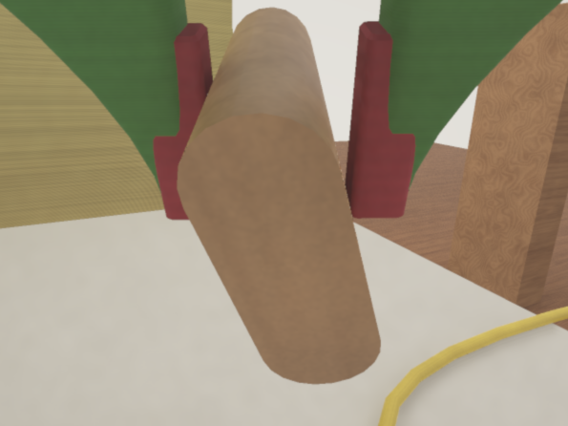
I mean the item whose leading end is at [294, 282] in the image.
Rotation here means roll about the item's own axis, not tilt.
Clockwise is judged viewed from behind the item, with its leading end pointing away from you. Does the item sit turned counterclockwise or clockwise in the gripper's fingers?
Clockwise
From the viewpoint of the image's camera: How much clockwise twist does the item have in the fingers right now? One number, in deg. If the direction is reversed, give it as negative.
-15
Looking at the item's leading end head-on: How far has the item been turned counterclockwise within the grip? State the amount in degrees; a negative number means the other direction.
15
